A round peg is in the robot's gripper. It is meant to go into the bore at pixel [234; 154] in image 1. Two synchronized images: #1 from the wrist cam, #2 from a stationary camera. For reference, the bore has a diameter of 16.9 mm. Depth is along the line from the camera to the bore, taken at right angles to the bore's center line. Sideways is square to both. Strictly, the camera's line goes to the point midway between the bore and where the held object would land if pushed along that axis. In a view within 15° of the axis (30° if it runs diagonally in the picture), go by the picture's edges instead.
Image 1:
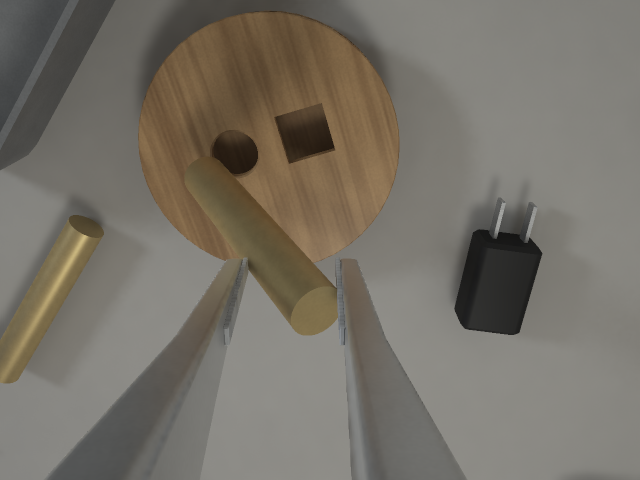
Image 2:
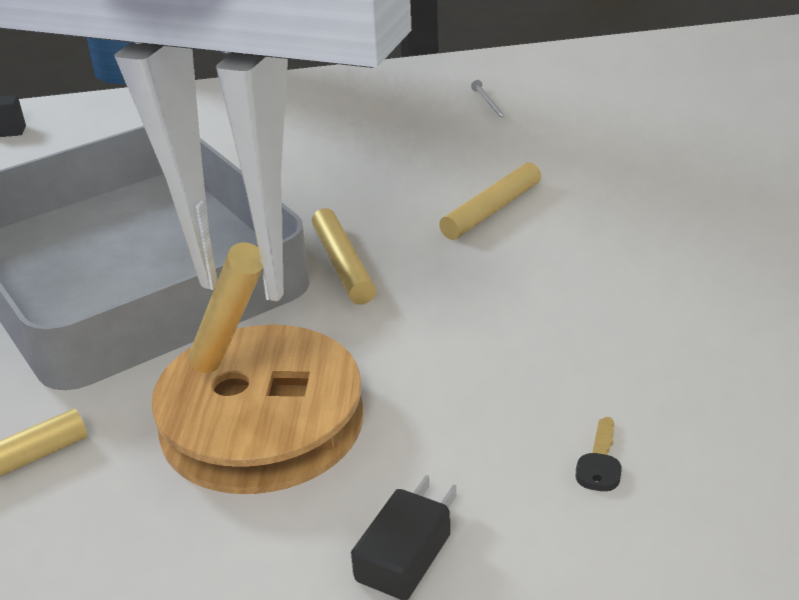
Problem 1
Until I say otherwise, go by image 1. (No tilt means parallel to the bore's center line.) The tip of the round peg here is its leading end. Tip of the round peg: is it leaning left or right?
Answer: Left.

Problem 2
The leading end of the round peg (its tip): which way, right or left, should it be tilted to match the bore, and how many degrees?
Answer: Right, 30°

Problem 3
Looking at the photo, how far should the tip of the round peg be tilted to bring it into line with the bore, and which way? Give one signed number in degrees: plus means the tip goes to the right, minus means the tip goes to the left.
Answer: 30°

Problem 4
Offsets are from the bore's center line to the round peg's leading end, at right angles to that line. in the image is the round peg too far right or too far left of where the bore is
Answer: too far left

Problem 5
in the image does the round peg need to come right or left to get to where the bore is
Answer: right

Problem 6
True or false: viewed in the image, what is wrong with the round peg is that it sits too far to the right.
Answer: False

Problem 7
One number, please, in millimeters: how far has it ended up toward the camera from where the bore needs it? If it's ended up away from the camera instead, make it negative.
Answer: -8.0 mm

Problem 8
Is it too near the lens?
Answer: No

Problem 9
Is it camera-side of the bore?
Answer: No.
